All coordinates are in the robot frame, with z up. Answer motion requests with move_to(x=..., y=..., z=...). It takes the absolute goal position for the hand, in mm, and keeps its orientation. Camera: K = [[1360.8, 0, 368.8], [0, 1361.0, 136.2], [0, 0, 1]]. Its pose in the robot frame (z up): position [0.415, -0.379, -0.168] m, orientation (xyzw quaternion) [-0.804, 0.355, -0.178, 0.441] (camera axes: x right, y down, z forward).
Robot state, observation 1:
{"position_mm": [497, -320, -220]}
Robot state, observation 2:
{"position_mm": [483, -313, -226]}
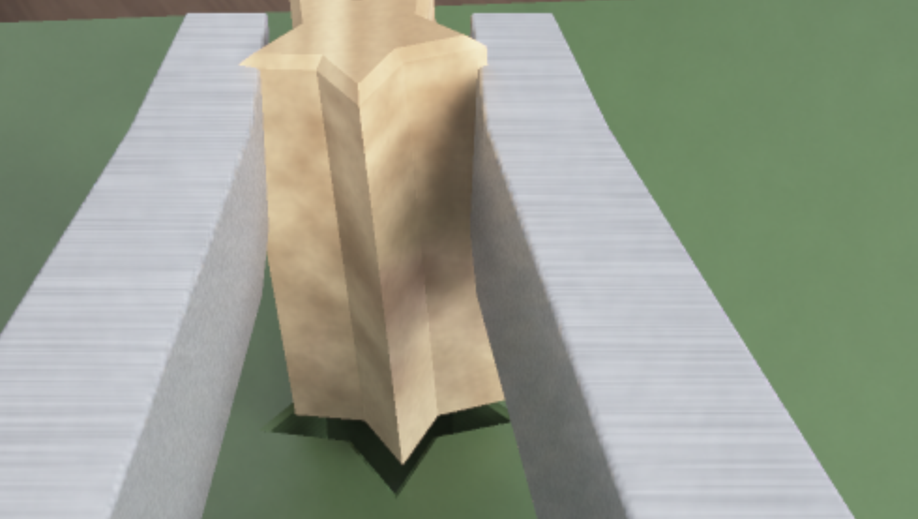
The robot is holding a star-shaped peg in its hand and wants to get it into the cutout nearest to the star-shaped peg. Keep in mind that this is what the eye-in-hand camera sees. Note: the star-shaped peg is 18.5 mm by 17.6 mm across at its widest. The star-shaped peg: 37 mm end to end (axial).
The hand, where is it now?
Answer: [483, -313, -226]
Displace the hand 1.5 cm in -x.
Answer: move_to(x=468, y=-313, z=-226)
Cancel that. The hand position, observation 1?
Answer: [497, -320, -220]
